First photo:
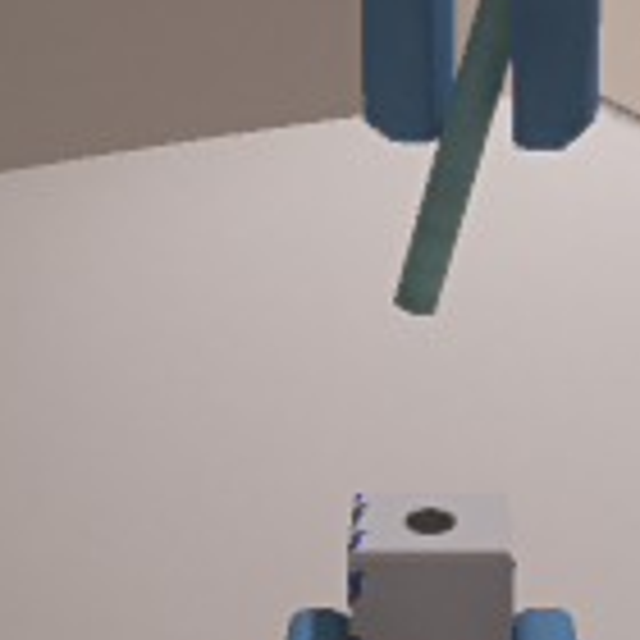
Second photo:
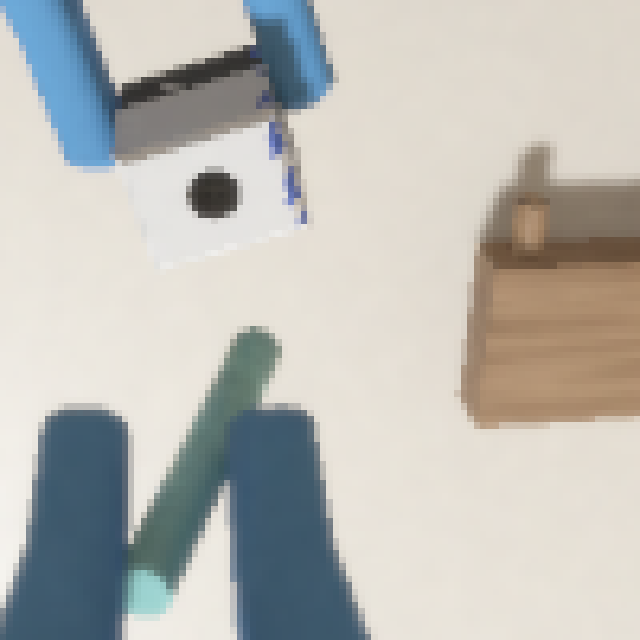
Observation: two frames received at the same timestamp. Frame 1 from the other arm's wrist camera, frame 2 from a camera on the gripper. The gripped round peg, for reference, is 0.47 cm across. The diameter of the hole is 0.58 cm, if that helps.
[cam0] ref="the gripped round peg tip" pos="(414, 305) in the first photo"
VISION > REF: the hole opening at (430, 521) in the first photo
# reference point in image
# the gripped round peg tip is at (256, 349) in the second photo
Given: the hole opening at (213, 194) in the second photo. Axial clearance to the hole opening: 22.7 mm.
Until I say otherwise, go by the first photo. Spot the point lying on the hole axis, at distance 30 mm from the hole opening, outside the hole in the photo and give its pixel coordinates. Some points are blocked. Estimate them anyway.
(429, 254)

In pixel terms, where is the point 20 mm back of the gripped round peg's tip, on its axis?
(466, 128)

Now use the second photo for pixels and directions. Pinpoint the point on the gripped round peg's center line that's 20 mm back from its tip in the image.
(200, 468)

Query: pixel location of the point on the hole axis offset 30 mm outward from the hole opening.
(223, 340)

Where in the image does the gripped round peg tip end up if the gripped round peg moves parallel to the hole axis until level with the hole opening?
(245, 240)

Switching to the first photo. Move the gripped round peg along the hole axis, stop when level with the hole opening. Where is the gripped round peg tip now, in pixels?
(416, 493)

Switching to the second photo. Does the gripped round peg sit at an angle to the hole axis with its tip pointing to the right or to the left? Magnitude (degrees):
16 deg right

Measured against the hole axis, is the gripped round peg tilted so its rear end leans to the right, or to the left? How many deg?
16 deg left

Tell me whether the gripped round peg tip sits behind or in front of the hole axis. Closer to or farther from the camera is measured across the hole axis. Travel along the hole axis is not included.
behind

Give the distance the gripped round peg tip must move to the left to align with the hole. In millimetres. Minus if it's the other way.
3

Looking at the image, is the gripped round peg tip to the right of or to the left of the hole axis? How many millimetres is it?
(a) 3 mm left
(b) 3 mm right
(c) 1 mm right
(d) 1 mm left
b

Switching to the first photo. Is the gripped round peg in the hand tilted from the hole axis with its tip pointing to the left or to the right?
left
